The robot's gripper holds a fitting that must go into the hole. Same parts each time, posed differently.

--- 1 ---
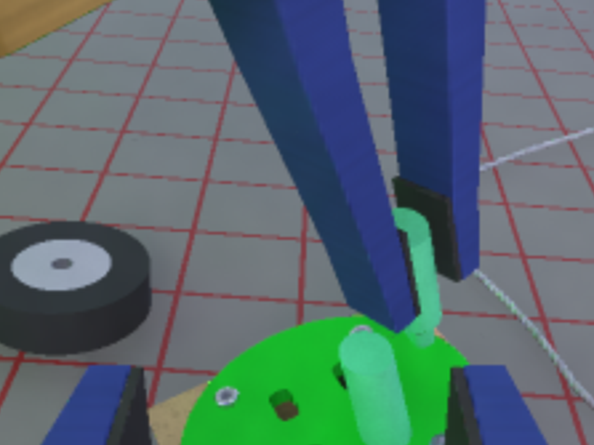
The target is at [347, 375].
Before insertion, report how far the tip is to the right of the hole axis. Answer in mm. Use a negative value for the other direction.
+18
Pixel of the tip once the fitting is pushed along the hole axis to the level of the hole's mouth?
[423, 360]

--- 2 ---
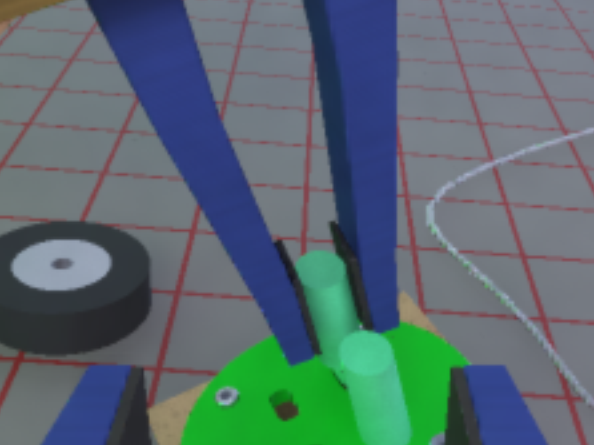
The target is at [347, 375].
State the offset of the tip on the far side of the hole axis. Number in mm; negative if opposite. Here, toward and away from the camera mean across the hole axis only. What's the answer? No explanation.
0
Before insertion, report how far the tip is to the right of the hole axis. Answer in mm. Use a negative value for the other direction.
0
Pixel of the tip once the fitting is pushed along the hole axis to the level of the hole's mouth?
[347, 375]

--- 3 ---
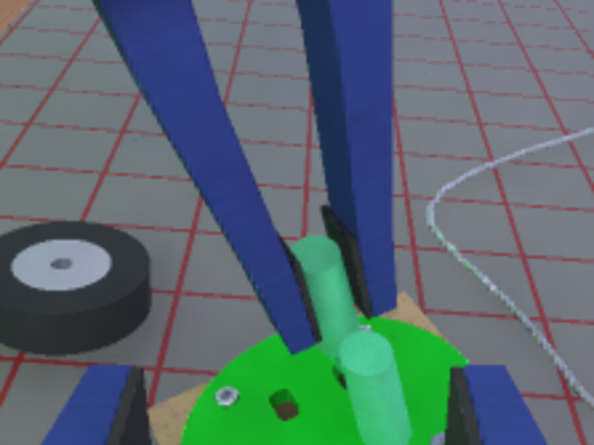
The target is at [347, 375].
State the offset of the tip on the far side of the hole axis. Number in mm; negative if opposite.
0
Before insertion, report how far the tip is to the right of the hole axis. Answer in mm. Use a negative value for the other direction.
0
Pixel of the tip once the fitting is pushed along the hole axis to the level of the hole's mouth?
[347, 375]

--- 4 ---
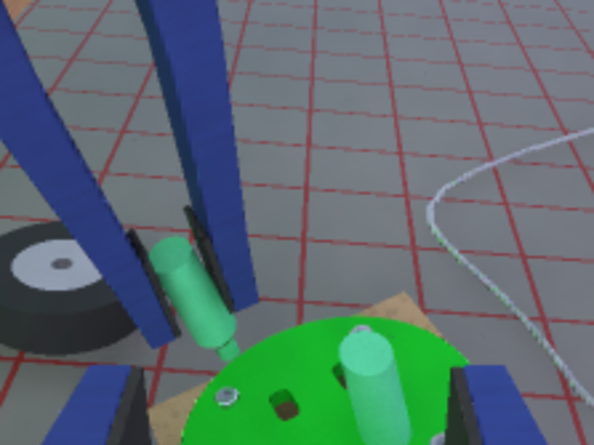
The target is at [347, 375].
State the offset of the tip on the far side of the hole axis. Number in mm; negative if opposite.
+16
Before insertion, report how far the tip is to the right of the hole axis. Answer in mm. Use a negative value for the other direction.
-25
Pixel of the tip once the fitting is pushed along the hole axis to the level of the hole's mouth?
[232, 363]

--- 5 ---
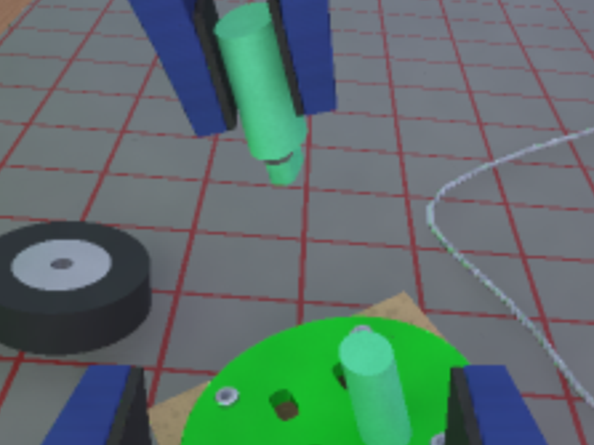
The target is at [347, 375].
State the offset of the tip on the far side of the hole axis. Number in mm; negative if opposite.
+1
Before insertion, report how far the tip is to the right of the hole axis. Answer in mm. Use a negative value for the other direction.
-1
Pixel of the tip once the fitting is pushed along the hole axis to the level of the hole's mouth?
[343, 372]
